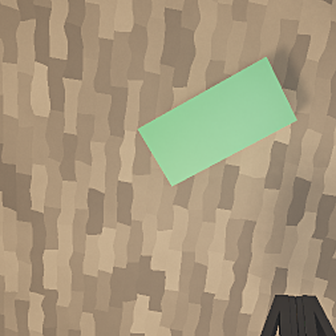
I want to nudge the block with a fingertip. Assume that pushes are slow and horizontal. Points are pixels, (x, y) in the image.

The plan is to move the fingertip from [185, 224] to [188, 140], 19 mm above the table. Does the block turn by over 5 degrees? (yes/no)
yes
